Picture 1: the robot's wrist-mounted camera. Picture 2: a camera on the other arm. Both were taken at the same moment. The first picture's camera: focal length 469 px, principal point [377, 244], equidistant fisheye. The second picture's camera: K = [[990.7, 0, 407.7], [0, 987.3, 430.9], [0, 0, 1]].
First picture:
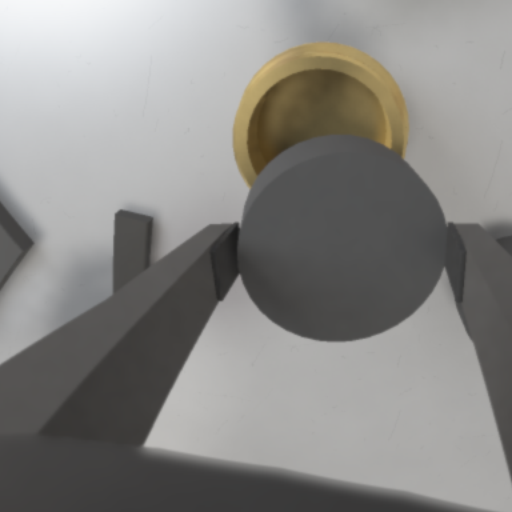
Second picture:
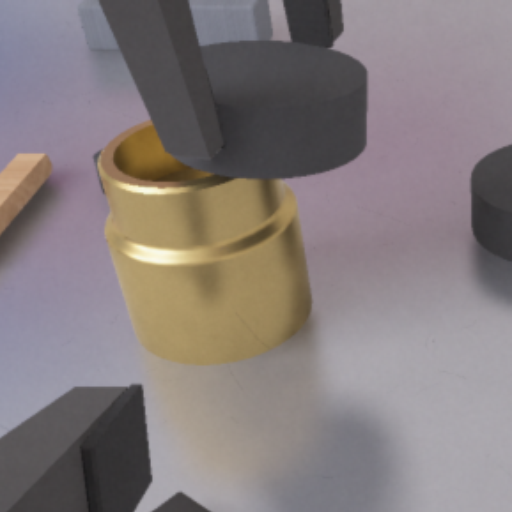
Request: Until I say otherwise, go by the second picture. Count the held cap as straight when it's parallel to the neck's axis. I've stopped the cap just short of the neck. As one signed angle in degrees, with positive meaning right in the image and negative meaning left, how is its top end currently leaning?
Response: 7°
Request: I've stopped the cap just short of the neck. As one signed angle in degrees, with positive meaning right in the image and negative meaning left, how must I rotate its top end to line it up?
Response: -7°
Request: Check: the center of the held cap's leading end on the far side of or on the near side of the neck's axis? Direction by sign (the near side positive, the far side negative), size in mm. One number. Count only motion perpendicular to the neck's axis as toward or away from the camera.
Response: 12
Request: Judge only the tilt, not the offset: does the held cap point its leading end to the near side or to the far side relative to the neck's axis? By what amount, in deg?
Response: 3° to the near side
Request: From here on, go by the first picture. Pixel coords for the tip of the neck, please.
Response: [318, 141]
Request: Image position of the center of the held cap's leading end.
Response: [337, 227]
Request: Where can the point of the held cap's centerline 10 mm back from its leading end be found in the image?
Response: [341, 241]
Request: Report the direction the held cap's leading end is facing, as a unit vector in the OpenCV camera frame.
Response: [-0.19, -0.44, 0.88]
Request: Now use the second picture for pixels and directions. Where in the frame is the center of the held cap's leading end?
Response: [266, 139]
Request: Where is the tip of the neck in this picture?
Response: [186, 146]
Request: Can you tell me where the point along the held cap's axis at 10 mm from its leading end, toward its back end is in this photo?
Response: [265, 104]
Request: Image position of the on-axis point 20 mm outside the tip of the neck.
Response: [171, 81]
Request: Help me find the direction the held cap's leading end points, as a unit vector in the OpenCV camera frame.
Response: [-0.04, 0.79, 0.61]
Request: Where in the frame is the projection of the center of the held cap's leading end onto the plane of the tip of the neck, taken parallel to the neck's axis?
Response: [268, 152]
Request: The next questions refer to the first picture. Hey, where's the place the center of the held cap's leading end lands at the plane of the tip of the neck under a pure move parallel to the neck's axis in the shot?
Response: [337, 222]
